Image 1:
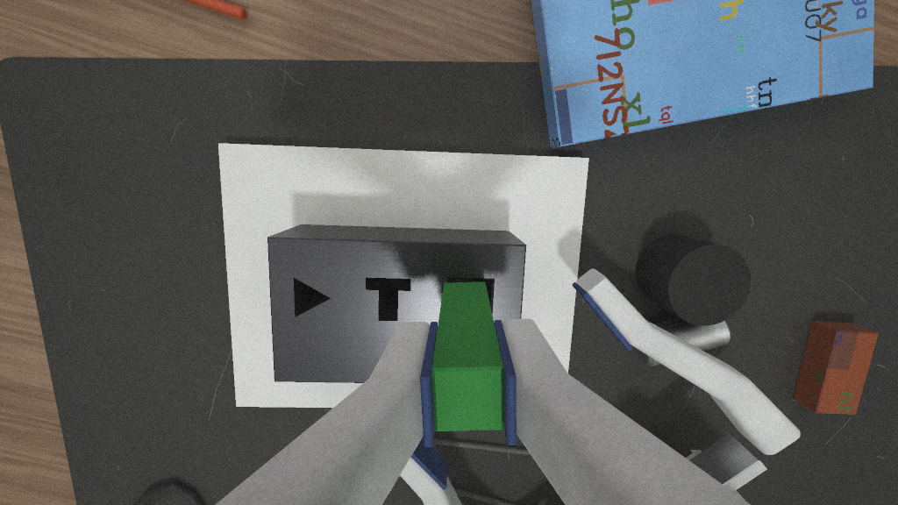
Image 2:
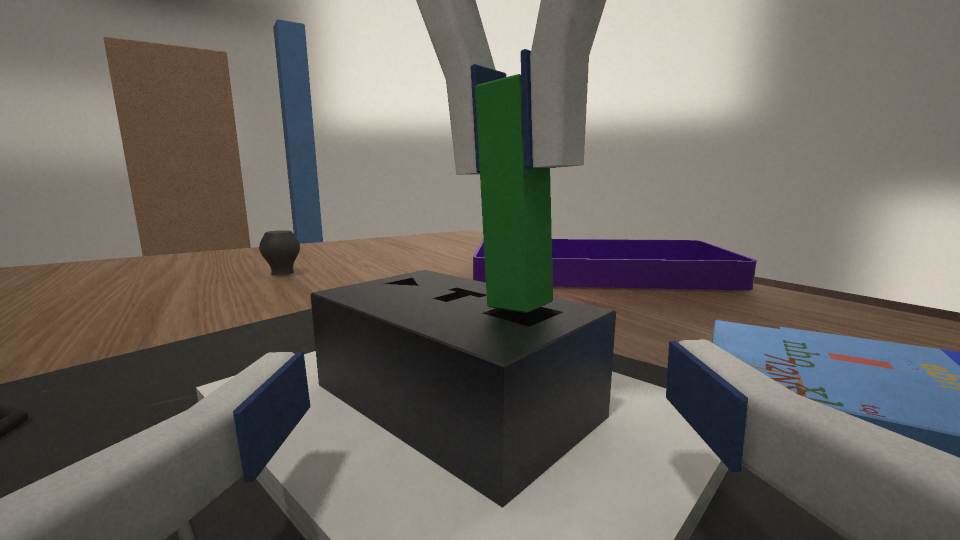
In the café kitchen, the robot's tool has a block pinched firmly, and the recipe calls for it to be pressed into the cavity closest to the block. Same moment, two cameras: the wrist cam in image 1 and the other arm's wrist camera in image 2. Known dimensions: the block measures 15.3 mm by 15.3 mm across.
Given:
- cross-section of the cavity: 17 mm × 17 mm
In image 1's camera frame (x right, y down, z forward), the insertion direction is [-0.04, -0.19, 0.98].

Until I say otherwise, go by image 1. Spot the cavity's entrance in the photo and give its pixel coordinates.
[468, 301]

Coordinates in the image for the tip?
[465, 301]

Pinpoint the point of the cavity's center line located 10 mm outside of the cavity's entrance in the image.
[470, 310]

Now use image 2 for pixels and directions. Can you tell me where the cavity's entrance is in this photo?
[522, 312]

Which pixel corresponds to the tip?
[520, 304]

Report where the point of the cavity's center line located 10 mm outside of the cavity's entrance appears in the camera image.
[523, 282]

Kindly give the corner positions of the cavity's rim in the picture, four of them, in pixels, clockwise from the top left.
[485, 313], [517, 302], [560, 312], [528, 325]

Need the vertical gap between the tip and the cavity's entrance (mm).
2.2 mm

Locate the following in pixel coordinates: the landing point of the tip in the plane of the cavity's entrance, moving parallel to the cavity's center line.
[520, 311]

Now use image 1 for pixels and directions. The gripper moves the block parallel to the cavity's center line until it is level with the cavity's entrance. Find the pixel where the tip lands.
[464, 299]

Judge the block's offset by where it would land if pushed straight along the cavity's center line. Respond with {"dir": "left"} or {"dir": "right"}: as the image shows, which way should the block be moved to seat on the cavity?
{"dir": "right"}

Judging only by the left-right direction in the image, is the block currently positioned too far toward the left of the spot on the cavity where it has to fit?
Yes

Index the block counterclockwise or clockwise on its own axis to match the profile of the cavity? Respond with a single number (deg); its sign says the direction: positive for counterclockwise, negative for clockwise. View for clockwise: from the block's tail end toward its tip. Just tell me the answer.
-4

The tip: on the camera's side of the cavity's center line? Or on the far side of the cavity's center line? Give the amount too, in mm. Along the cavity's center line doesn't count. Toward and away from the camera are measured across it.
camera's side, 1.1 mm

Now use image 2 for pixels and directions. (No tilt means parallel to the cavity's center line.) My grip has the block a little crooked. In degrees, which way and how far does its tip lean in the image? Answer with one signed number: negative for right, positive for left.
-3°

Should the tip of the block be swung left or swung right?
It should be swung left.
